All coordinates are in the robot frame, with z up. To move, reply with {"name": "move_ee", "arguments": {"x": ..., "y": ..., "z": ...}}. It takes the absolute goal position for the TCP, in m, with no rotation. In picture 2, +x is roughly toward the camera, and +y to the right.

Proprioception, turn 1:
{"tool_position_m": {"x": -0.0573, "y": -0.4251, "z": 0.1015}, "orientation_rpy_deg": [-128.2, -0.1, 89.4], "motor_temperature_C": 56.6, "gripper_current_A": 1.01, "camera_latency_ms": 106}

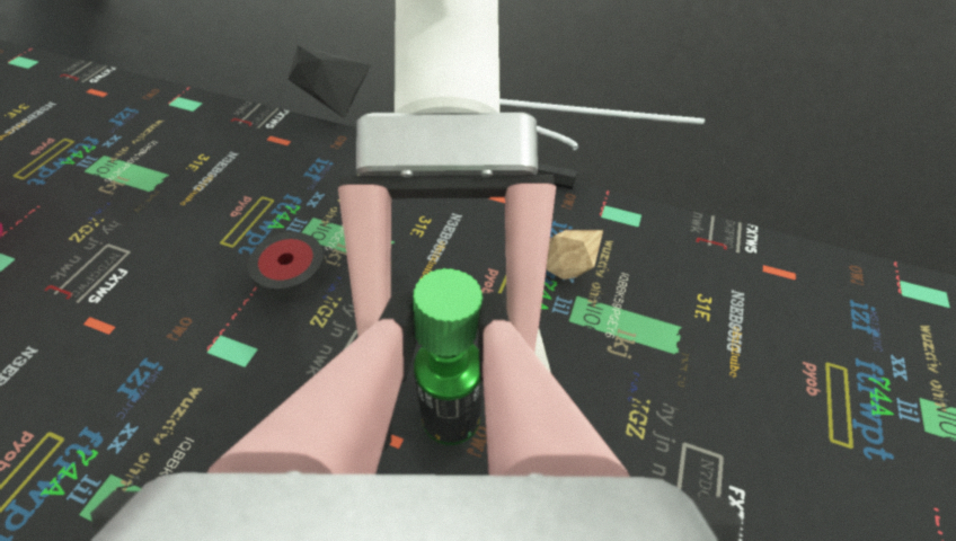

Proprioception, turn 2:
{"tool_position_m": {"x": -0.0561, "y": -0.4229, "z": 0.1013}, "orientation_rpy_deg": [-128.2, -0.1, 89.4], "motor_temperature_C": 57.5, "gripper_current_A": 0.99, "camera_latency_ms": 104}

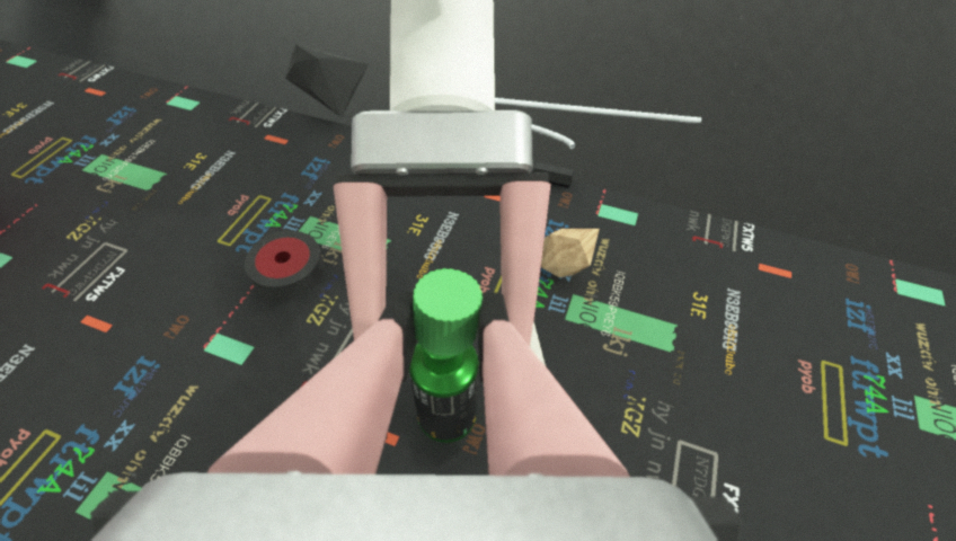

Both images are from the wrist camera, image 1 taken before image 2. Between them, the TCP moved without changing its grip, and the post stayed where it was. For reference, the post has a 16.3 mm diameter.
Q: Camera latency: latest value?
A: 104 ms
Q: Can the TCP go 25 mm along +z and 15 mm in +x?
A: {"name": "move_ee", "arguments": {"x": -0.0411, "y": -0.4229, "z": 0.1263}}
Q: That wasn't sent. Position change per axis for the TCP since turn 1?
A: {"x": 0.0012, "y": 0.0022, "z": -0.0002}
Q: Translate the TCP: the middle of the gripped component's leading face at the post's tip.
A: {"name": "move_ee", "arguments": {"x": -0.0689, "y": -0.4255, "z": 0.0720}}
